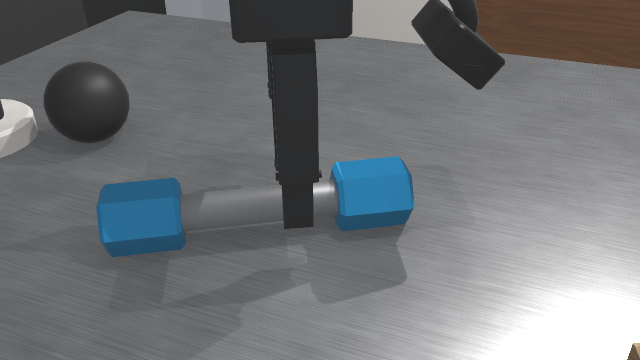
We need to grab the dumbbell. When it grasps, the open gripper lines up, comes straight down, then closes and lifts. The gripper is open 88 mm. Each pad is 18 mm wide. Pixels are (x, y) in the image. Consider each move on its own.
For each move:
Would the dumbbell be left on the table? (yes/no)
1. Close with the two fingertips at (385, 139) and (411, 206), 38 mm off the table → yes
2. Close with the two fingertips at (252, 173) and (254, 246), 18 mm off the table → no
